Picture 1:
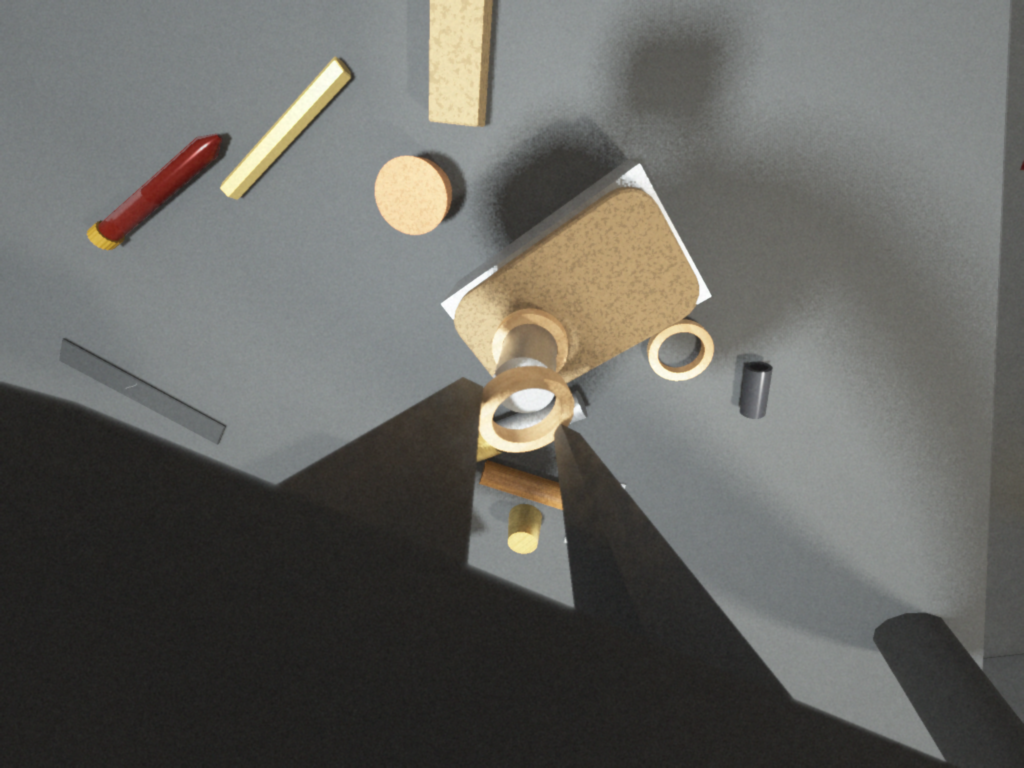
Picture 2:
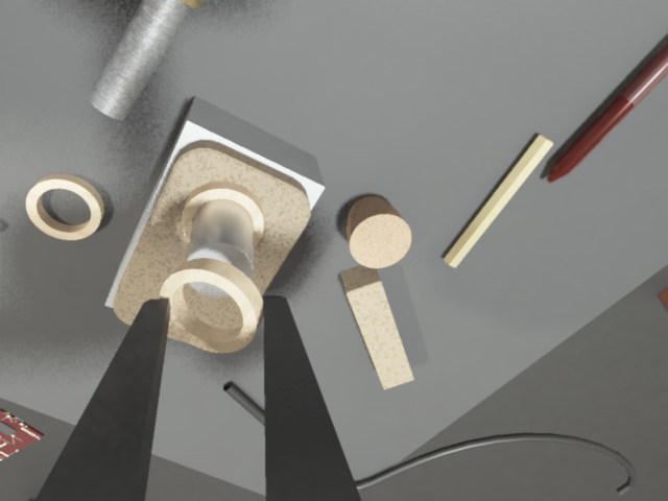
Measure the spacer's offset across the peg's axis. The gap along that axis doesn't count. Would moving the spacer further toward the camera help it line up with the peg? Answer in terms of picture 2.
Yes
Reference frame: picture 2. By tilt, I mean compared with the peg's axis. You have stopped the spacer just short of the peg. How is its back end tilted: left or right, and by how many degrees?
Left, 21°
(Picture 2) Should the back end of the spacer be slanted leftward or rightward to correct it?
It should be slanted rightward.
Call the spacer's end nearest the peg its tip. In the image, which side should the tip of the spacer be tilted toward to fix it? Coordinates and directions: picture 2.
Left
